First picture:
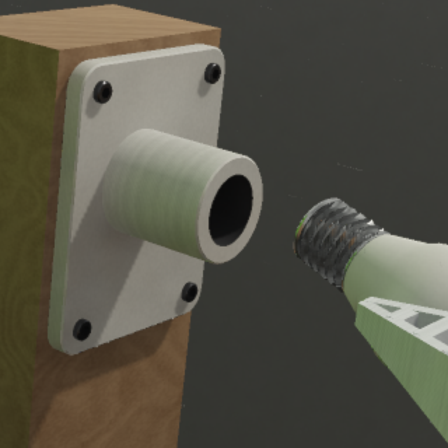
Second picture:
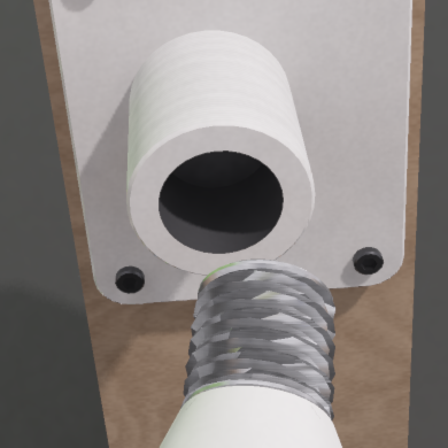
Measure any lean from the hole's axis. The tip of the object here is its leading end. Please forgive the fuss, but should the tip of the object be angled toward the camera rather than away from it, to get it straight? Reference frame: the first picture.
Yes

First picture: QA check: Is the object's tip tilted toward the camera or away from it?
The tip is tilted 4° away from the camera.

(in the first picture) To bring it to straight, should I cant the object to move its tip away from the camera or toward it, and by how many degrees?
Tip toward the camera, 4°

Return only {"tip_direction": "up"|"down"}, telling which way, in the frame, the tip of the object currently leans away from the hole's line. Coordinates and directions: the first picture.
{"tip_direction": "up"}

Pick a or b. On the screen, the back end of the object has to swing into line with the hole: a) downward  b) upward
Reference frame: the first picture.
b

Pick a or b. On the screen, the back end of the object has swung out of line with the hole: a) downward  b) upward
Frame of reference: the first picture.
a

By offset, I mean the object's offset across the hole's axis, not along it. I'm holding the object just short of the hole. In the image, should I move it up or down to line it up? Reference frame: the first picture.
down

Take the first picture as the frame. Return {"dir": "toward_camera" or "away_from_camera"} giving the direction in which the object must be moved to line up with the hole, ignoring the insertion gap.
{"dir": "toward_camera"}

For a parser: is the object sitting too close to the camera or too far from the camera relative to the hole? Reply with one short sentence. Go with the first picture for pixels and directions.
It is too far from the camera.
